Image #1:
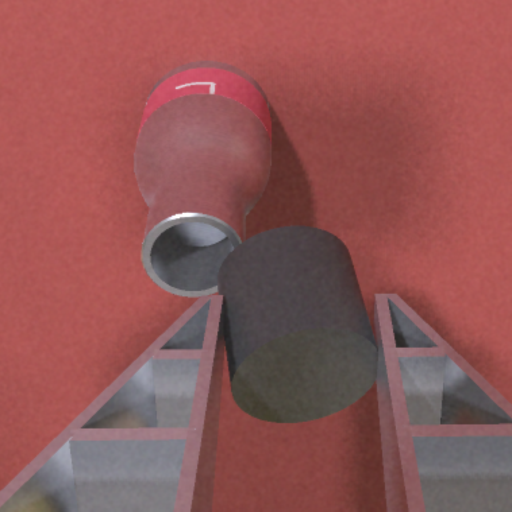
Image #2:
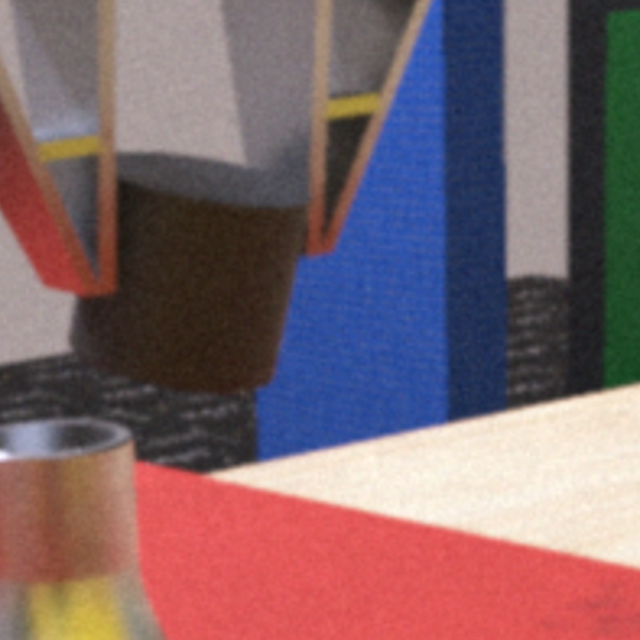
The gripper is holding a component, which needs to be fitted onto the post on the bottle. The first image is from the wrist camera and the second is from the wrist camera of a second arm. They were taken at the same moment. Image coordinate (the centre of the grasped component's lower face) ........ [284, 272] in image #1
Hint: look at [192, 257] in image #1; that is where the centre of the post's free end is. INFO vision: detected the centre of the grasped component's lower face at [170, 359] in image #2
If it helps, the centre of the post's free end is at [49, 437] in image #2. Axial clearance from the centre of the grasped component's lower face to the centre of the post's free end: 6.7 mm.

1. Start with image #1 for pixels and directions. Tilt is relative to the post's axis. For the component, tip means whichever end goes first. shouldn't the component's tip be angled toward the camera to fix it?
no
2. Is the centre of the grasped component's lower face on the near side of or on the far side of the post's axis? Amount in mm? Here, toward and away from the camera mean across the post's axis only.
near side, 2 mm
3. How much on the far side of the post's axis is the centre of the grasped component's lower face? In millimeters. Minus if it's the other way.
-2
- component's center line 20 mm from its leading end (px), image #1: [304, 367]
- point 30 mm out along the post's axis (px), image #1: [180, 375]
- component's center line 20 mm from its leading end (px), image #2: [201, 194]
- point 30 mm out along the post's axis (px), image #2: [34, 176]
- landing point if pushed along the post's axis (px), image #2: [172, 415]
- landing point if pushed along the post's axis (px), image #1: [283, 250]
